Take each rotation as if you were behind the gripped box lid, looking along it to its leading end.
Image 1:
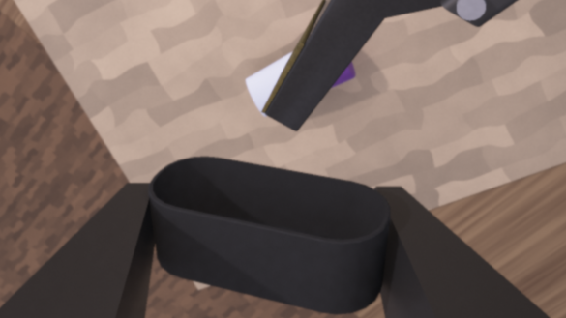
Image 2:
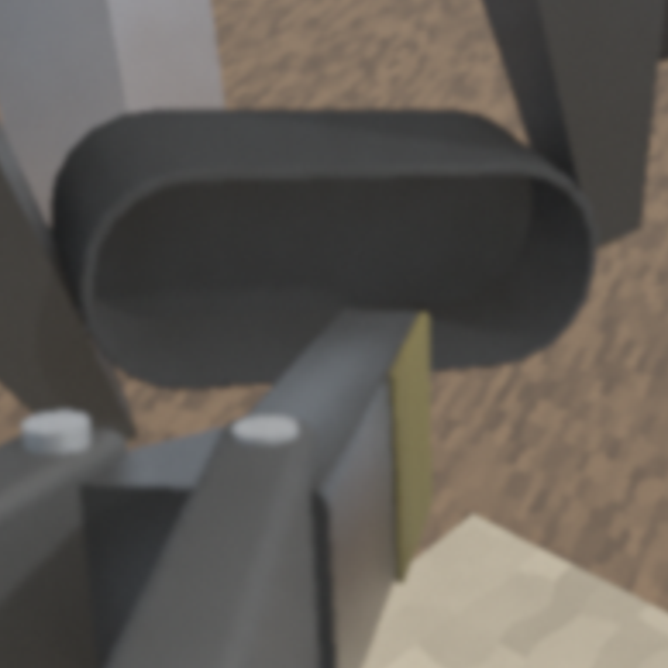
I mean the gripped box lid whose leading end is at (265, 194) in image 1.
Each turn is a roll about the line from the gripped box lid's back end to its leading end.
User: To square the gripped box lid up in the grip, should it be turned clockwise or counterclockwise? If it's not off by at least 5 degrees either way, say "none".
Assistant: Clockwise
